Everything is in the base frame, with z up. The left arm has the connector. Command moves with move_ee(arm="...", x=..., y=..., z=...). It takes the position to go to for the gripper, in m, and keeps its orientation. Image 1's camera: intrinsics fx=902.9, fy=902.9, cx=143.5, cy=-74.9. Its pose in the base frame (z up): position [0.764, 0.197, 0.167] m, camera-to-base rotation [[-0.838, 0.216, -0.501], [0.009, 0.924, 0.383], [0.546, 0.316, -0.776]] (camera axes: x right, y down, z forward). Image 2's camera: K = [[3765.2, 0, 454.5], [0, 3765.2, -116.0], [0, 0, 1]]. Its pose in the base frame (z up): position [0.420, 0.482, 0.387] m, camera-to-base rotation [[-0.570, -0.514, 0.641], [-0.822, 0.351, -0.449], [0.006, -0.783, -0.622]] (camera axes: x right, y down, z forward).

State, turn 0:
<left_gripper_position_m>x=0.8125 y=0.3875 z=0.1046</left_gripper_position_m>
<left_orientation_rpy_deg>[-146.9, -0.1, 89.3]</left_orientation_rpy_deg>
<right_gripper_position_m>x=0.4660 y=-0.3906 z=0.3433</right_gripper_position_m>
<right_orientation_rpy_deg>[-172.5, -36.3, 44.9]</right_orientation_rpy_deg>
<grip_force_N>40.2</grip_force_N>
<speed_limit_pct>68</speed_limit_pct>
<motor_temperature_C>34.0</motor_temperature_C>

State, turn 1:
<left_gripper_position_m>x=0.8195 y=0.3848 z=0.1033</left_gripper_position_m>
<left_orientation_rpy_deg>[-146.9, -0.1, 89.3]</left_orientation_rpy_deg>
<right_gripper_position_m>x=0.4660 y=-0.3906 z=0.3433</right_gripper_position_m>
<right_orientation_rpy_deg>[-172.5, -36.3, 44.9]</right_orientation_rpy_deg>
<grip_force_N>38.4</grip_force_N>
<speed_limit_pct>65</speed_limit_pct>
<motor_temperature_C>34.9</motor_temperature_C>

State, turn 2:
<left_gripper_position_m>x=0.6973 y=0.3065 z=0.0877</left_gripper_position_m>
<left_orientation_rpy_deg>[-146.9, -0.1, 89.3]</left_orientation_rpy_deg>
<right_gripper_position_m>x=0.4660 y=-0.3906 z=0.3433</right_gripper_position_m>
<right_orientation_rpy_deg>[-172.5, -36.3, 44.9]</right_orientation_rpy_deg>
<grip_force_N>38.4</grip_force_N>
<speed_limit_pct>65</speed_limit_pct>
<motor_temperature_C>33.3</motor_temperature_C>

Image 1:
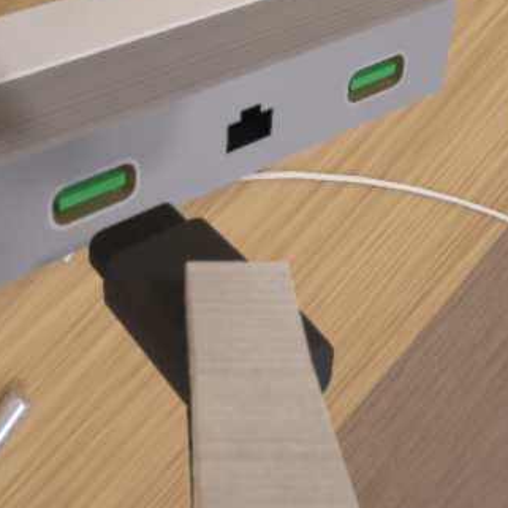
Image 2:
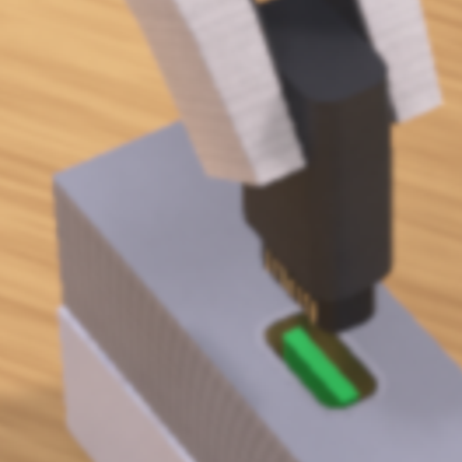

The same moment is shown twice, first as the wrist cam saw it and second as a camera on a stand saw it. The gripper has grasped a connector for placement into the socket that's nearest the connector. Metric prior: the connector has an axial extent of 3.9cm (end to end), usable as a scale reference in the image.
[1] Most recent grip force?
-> 38.4 N
